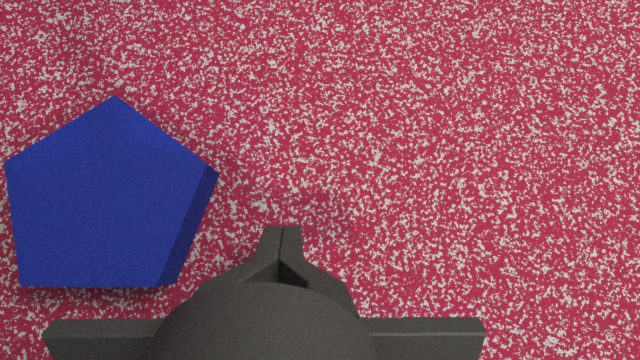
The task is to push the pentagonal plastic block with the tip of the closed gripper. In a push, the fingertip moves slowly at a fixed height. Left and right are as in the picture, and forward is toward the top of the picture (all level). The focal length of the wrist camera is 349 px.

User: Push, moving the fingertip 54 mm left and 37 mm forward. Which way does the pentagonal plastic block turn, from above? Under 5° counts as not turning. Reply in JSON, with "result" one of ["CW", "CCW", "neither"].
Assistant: {"result": "CCW"}

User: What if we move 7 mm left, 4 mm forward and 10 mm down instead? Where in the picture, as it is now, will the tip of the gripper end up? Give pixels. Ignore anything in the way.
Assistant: [270, 230]
